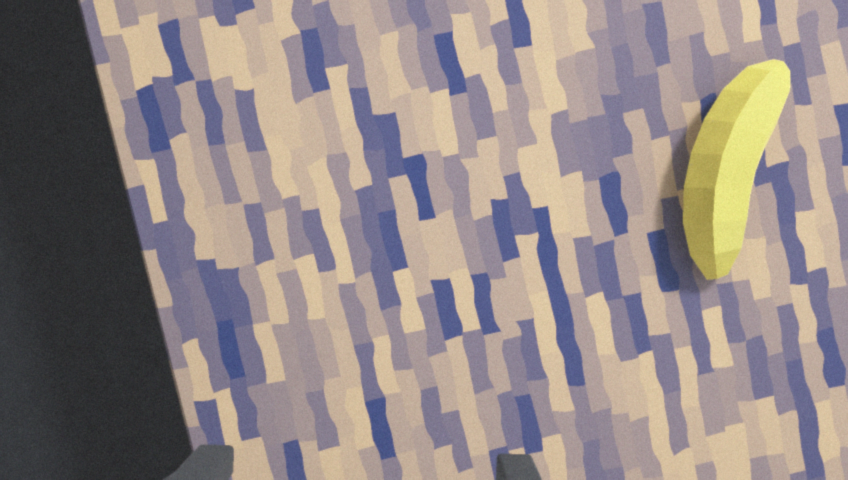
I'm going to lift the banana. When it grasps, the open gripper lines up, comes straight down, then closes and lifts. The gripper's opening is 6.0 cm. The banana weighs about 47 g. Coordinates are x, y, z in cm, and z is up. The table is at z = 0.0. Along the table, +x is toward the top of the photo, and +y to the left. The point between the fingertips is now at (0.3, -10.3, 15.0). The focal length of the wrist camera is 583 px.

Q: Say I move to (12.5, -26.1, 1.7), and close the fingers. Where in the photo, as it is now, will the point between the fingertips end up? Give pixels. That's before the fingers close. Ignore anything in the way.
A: (744, 65)

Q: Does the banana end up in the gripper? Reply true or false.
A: false
